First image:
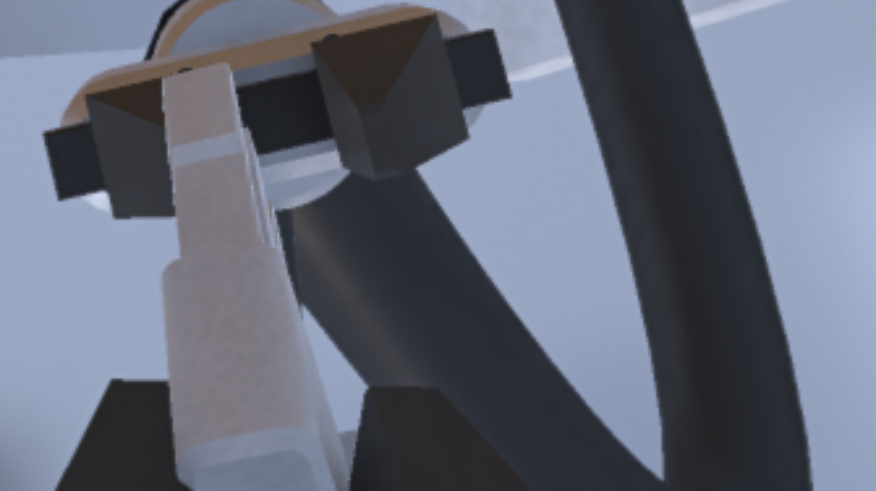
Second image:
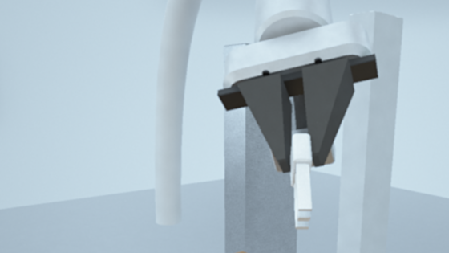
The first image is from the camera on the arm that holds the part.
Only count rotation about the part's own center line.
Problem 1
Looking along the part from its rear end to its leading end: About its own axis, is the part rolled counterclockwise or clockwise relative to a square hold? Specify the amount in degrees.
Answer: 19 degrees counterclockwise
